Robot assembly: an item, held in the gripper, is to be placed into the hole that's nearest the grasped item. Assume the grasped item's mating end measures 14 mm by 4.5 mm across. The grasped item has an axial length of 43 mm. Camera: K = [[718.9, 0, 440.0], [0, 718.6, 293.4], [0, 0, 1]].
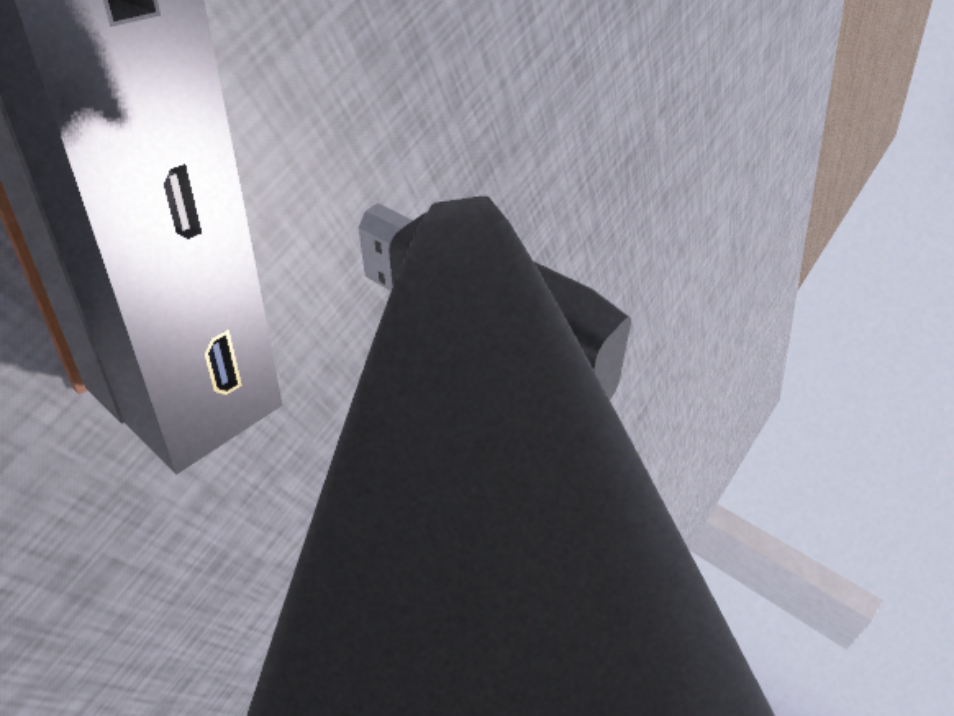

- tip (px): (370, 245)
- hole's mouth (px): (182, 204)
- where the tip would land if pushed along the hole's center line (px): (228, 171)
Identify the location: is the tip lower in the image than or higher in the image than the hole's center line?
higher
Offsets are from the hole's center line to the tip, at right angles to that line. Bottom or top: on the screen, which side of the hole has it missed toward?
top
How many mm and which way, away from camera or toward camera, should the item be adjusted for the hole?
5 mm toward the camera.
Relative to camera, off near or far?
Far
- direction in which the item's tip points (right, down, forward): [-0.76, -0.41, 0.50]
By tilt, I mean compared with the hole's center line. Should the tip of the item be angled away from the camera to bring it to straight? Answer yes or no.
yes
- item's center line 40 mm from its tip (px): (587, 360)
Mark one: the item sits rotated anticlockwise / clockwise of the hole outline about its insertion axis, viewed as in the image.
anticlockwise
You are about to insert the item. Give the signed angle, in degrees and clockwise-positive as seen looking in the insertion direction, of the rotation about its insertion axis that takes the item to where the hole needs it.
+5°
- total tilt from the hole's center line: 3°
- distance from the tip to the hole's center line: 11 mm
